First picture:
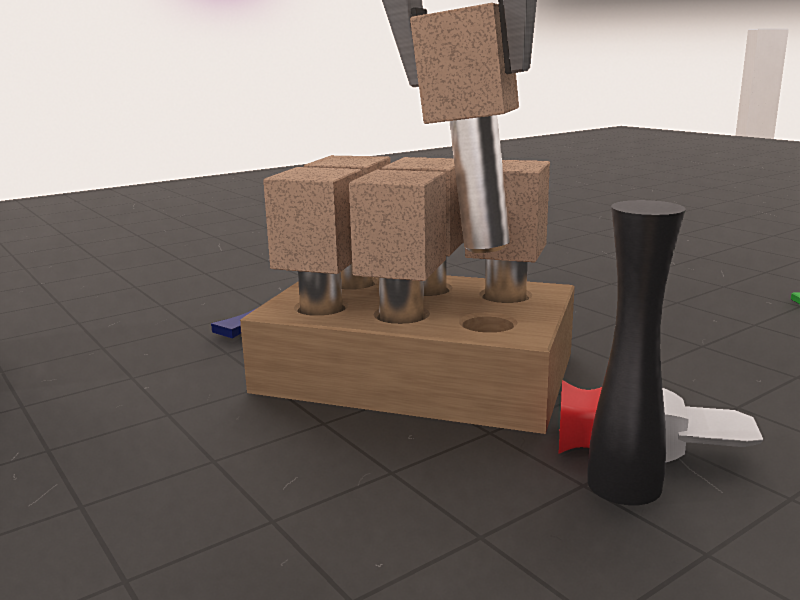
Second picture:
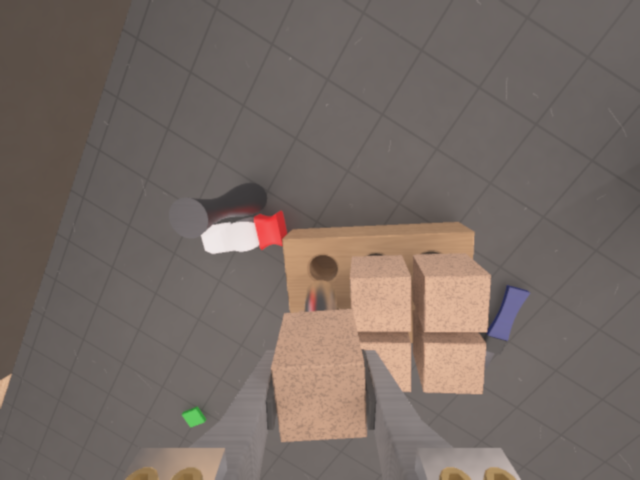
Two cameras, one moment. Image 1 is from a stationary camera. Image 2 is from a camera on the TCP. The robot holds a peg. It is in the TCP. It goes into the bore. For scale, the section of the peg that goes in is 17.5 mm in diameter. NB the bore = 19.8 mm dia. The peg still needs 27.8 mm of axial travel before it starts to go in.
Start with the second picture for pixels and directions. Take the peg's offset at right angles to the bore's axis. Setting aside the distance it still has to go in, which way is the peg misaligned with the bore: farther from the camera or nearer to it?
Farther

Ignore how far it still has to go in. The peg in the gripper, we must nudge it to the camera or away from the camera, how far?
To the camera, 4 mm.

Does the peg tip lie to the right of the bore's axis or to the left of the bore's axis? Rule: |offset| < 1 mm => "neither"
right

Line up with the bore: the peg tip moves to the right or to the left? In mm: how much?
3 mm left

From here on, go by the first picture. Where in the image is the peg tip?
[487, 248]

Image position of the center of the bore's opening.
[487, 322]

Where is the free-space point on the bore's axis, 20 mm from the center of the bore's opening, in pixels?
[488, 272]

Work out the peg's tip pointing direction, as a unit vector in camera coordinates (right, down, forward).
[0.14, 0.95, 0.27]

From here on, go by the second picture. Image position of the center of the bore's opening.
[323, 269]

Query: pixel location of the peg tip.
[320, 292]

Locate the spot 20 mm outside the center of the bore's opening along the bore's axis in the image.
[319, 280]

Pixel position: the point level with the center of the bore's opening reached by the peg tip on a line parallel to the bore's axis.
[326, 276]

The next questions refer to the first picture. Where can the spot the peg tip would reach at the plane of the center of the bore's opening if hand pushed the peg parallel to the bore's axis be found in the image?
[486, 317]

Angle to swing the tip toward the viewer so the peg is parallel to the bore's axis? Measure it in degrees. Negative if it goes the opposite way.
-2

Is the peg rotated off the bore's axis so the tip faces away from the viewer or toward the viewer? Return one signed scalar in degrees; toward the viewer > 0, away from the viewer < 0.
2

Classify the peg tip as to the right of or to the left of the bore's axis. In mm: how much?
1 mm left

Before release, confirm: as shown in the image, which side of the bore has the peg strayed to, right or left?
Left
